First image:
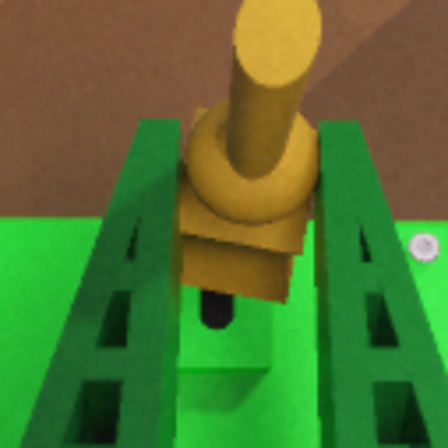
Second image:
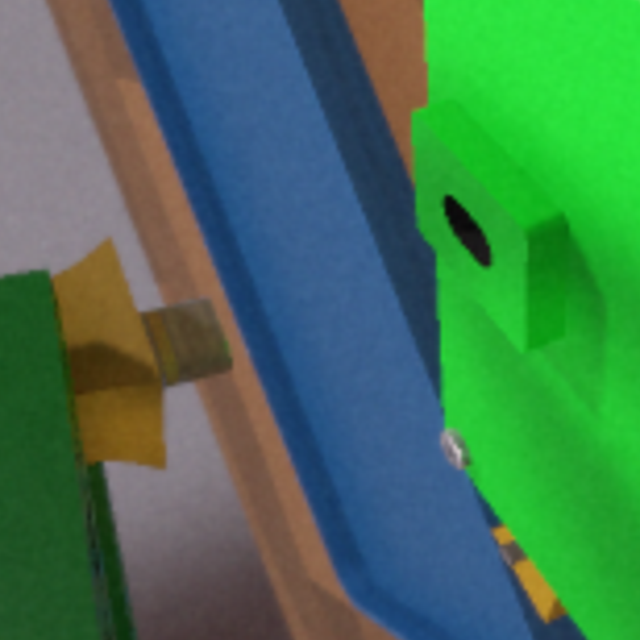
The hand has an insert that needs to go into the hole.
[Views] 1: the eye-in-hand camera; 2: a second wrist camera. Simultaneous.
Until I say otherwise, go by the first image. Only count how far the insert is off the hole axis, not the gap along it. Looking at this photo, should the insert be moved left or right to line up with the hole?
It should be moved left.
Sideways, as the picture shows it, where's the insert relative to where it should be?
Too far right
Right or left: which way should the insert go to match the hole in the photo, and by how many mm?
Left, 2.4 mm
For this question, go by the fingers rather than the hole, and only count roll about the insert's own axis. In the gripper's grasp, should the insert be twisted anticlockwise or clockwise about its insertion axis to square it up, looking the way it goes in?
Anticlockwise
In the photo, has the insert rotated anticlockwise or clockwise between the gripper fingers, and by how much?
It has rotated 9° clockwise between the fingers.
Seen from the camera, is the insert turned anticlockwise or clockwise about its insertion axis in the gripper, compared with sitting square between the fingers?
Clockwise
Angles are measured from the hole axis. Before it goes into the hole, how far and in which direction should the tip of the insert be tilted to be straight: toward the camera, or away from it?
5° away from the camera
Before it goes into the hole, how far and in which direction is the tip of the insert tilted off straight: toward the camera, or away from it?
5° toward the camera
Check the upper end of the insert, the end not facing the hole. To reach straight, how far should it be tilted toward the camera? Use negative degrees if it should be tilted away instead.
5°
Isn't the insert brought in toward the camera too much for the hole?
Yes
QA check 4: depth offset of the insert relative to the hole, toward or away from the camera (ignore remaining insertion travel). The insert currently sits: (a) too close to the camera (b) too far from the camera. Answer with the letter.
a
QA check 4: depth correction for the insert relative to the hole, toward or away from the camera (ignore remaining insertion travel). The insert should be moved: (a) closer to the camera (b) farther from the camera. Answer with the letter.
b
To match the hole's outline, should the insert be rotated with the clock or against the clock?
against
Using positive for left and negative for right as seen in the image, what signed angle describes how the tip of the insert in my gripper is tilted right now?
6°
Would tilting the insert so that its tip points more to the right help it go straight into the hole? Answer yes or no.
yes
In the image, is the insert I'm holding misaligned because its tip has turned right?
No
